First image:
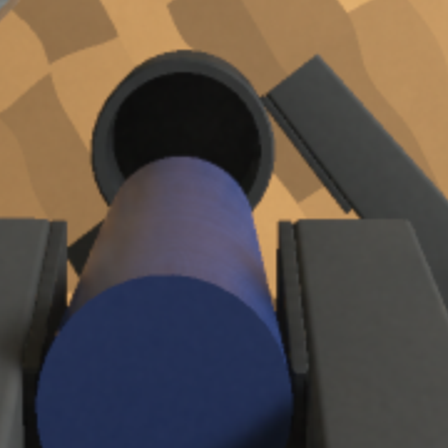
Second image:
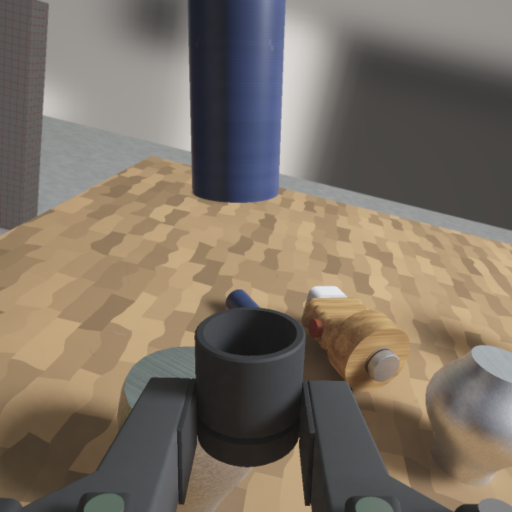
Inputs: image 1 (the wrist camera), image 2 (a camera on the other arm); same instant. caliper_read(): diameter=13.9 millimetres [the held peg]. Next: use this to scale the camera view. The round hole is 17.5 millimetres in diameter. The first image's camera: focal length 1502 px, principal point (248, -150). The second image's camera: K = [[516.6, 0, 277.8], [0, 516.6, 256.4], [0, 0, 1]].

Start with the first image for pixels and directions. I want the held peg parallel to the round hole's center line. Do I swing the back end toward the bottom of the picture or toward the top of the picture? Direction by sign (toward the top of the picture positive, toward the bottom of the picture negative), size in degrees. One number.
0
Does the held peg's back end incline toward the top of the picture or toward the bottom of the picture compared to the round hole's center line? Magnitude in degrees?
0 degrees
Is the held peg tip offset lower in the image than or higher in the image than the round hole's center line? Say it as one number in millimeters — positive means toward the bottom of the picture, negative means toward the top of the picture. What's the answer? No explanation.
4.6
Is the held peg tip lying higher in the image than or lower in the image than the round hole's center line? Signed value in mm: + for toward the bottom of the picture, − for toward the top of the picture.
4.6
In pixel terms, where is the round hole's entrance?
(182, 151)
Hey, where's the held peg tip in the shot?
(180, 232)
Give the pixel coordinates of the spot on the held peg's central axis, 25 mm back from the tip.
(175, 283)
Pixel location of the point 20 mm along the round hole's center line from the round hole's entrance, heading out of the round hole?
(180, 172)
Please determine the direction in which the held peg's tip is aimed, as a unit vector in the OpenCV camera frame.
[-0.03, 0.09, 1.00]
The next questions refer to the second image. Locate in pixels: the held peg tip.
(235, 191)
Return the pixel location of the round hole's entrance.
(250, 330)
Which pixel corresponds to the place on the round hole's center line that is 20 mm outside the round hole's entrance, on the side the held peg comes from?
(252, 228)
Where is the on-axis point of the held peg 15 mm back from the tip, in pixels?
(236, 94)
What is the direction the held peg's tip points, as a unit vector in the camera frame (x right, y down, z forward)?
[-0.04, 0.93, 0.35]
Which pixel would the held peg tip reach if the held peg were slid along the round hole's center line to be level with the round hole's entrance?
(234, 340)
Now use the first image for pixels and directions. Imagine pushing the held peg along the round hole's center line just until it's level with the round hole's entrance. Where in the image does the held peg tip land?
(183, 192)
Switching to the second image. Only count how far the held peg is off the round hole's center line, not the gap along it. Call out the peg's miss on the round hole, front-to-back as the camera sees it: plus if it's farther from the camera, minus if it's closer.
-3.6 mm
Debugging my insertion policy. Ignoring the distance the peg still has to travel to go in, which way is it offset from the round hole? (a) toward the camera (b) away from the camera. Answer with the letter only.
a
